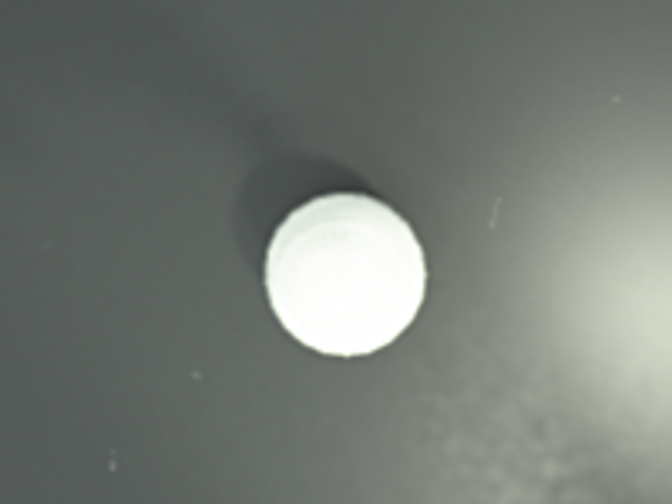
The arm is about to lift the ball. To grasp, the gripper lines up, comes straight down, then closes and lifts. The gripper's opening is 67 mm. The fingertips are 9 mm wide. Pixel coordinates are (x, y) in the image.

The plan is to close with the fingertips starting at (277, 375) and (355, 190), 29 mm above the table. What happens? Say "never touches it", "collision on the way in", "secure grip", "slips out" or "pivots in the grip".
secure grip
